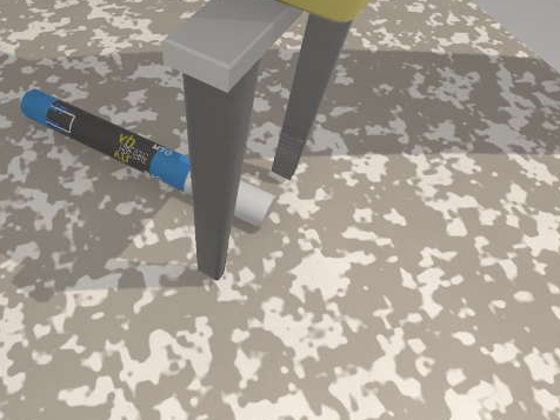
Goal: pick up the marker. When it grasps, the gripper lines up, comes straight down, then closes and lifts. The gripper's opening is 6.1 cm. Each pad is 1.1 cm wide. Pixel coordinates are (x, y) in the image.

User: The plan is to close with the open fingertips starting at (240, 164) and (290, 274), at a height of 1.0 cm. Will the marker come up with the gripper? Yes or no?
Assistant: No
